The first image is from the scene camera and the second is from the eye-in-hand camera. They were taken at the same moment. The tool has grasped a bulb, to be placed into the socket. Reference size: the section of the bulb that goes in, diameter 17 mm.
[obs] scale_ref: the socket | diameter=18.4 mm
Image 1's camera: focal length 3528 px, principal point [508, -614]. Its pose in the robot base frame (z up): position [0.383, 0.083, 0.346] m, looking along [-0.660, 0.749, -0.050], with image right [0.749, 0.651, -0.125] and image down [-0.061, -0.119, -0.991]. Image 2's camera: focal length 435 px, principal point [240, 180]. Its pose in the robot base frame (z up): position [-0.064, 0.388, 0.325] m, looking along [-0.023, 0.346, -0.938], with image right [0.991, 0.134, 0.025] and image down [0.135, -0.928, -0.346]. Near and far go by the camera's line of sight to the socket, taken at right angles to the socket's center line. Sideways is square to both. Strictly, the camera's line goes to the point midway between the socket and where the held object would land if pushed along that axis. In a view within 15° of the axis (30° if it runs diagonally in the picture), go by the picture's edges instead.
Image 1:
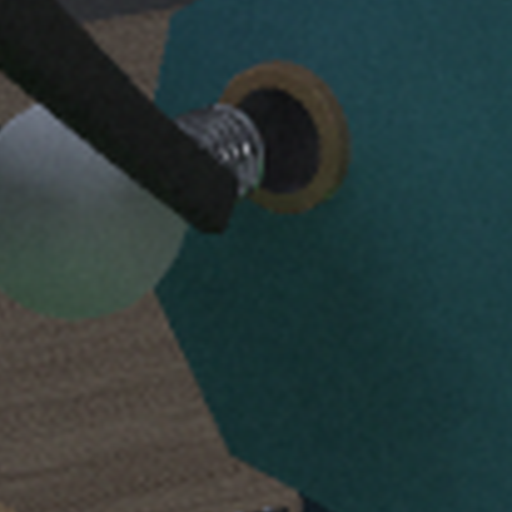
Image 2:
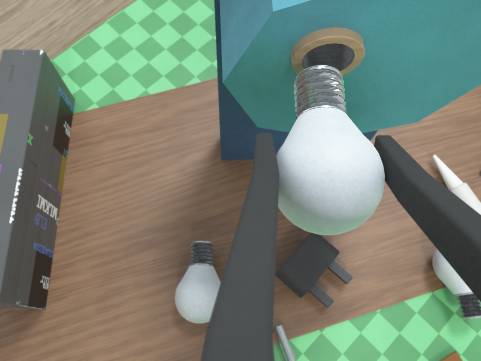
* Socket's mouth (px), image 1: [275, 140]
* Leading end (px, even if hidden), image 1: [227, 153]
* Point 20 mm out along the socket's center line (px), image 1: [206, 176]
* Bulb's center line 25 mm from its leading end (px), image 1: [129, 188]
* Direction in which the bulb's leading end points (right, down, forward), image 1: [0.56, -0.04, 0.83]
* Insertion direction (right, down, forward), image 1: [0.51, -0.11, 0.86]
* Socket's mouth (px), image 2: [327, 60]
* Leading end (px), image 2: [318, 79]
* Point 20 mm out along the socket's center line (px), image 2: [334, 110]
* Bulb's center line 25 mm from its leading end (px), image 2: [323, 143]
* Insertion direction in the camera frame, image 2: [-0.05, -0.94, 0.35]
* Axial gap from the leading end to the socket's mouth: 8 mm
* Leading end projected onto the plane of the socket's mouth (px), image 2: [315, 60]
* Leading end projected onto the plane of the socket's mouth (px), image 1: [254, 139]
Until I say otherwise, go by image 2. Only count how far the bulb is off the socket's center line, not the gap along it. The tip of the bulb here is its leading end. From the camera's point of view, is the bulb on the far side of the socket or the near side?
The near side
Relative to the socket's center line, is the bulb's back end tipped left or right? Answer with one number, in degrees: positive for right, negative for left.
-2
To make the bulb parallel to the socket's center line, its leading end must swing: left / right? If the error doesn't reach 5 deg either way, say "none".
none
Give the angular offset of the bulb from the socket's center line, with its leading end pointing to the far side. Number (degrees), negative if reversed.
5
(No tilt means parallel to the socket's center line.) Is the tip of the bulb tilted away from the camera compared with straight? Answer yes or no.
yes
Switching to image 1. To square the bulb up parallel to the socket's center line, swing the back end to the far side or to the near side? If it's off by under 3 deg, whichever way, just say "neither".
neither
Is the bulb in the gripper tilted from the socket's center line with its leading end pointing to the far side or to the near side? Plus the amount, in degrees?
1 deg to the near side
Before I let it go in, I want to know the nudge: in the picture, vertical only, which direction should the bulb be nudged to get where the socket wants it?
Down
